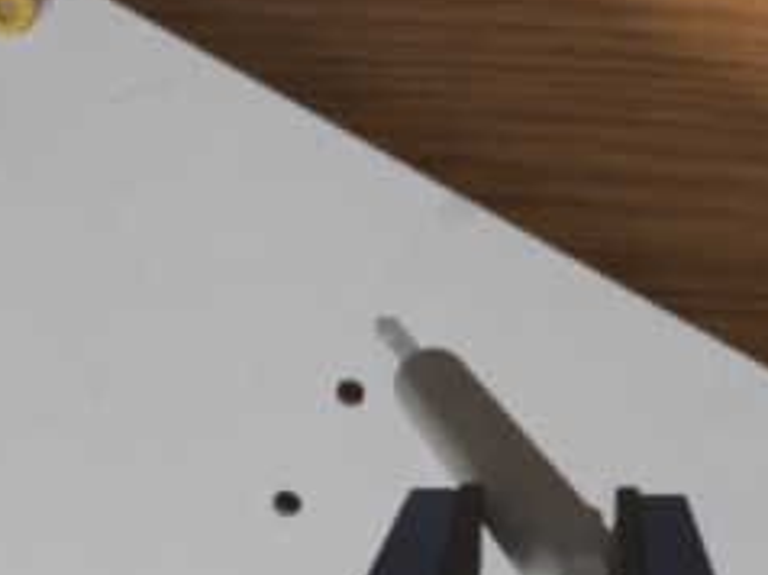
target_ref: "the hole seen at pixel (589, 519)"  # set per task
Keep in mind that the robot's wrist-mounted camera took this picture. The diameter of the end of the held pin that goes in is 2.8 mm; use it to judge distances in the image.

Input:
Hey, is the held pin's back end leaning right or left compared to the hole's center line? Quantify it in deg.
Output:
19° right
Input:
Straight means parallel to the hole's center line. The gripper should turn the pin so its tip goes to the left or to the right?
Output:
So the tip goes to the right.
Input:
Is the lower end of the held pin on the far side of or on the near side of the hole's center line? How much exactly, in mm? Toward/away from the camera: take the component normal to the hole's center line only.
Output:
21 mm to the near side
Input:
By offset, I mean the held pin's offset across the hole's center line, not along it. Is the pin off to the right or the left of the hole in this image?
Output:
The left
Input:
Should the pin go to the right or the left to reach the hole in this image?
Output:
The right
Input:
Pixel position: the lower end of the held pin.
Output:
(378, 318)
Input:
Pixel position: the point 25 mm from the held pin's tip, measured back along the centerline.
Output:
(439, 394)
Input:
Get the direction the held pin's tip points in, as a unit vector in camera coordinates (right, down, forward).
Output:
[-0.37, -0.29, 0.88]
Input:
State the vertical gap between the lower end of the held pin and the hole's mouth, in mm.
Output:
6
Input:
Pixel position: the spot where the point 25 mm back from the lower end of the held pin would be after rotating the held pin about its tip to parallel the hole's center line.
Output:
(346, 400)
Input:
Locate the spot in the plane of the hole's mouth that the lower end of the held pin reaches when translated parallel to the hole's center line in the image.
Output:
(385, 301)
